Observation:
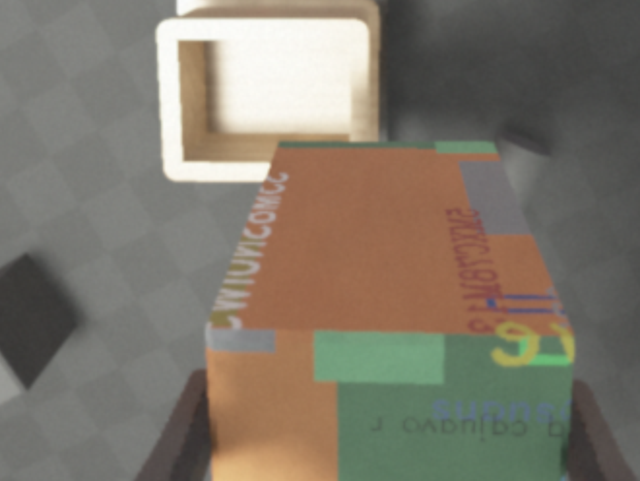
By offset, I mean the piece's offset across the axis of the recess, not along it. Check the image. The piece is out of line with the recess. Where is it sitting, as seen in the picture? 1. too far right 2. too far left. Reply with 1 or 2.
1
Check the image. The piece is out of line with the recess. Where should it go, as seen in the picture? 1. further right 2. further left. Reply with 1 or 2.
2
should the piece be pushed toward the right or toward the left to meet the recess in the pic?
toward the left
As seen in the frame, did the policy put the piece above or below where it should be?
Below
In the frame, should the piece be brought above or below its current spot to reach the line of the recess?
Above
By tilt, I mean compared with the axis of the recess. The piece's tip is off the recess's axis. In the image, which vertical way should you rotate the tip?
Down
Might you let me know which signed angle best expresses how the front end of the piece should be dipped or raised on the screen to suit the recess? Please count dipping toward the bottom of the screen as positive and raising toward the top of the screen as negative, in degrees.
+2.1°
